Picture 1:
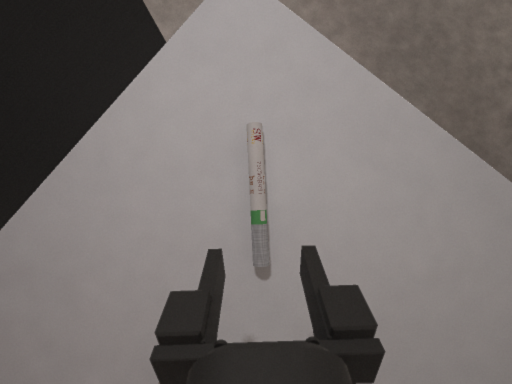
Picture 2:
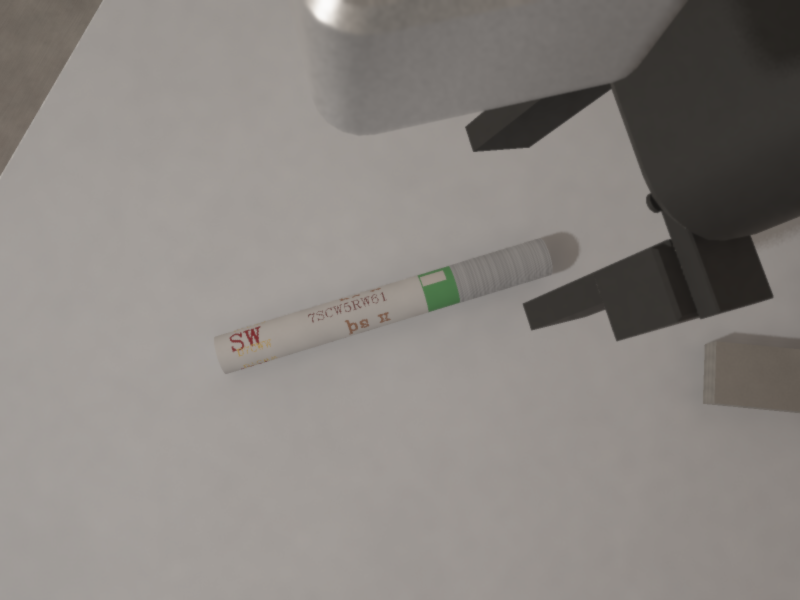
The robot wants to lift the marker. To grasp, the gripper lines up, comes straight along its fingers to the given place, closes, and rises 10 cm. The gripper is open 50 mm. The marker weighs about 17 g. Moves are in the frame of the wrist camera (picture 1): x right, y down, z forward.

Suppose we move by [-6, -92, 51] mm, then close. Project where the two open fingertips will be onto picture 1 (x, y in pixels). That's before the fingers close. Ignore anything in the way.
[224, 139] and [282, 137]

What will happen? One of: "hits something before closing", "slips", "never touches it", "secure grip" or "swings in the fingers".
never touches it
